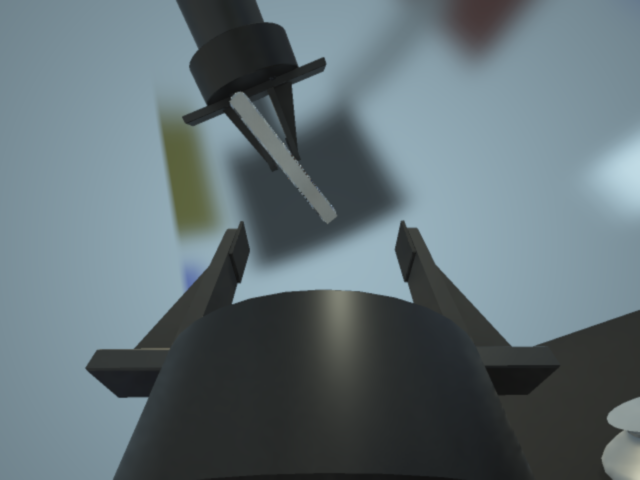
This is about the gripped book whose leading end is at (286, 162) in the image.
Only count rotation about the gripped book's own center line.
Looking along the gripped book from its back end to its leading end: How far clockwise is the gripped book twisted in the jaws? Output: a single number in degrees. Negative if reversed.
16.1
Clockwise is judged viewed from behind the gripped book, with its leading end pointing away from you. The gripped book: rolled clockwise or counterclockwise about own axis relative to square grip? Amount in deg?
16.1° clockwise
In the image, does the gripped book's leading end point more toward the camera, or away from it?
toward
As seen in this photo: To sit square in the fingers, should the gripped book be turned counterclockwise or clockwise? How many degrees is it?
16.1° clockwise
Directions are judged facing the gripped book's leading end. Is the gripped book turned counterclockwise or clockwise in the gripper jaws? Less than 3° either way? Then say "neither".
counterclockwise
